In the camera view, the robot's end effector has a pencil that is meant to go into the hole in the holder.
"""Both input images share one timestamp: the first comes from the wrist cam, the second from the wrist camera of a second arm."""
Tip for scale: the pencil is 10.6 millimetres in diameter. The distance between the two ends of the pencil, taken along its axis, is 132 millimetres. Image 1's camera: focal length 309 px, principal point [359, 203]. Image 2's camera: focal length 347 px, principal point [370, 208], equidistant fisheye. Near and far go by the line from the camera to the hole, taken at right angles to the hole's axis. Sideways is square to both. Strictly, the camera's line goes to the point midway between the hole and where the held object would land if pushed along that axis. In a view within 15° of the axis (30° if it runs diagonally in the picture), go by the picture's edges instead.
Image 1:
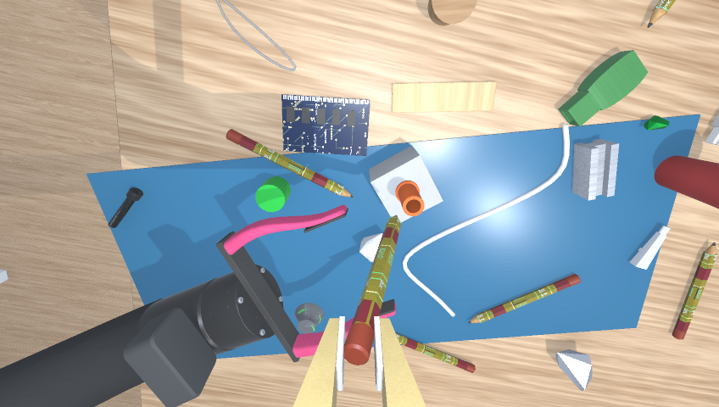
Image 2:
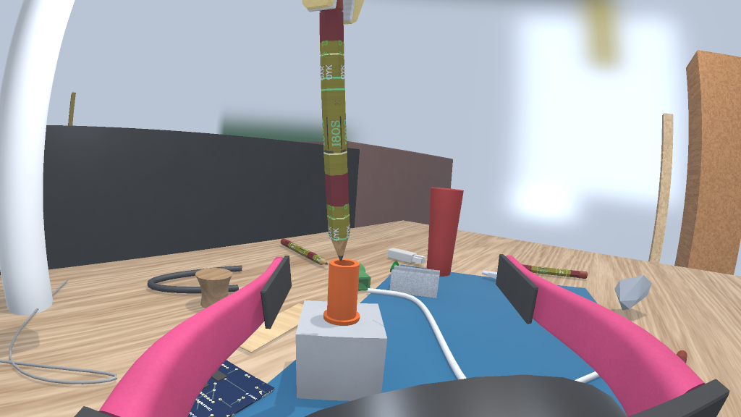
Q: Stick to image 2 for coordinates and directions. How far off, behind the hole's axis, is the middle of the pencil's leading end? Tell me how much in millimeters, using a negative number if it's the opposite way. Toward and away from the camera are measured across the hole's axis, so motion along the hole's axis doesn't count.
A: -14.6
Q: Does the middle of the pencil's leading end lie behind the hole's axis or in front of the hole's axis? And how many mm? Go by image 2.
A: In front, 14.6 mm
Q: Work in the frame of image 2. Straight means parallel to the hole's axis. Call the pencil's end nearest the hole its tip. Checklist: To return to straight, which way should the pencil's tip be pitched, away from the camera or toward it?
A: The tip should be pitched 12° toward the camera.
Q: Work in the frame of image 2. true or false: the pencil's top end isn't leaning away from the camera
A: true
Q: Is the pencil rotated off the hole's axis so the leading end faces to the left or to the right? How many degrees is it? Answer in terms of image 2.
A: Right, 6°
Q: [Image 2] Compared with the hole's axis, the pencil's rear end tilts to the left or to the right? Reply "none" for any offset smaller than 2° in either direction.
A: Left
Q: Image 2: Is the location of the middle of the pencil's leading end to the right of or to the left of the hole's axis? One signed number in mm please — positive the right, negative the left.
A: -1.9
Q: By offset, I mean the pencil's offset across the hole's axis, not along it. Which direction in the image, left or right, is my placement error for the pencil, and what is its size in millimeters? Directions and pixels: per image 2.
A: Left, 1.9 mm
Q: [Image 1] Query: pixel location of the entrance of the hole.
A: [413, 206]
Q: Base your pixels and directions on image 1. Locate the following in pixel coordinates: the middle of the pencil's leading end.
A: [396, 215]
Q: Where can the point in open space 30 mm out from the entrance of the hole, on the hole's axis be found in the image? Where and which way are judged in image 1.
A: [420, 222]
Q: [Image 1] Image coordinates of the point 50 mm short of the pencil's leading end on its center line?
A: [386, 248]
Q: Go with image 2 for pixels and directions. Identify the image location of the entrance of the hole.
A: [344, 262]
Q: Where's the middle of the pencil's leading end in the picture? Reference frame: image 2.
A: [340, 260]
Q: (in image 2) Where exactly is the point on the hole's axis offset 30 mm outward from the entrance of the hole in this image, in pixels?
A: [347, 208]
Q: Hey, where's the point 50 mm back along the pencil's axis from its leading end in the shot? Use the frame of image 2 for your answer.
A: [335, 162]
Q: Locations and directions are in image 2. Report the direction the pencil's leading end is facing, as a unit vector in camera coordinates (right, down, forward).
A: [0.02, 0.95, 0.32]
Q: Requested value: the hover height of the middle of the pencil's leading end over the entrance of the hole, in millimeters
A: 5.4 mm
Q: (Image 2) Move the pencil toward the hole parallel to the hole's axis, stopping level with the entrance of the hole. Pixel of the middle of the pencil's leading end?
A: [340, 270]
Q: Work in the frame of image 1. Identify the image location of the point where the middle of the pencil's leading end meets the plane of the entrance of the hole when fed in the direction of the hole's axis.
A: [395, 212]
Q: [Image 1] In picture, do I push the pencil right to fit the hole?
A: Yes
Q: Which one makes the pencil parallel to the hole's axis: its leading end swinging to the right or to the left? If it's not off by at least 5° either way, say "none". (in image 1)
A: Left
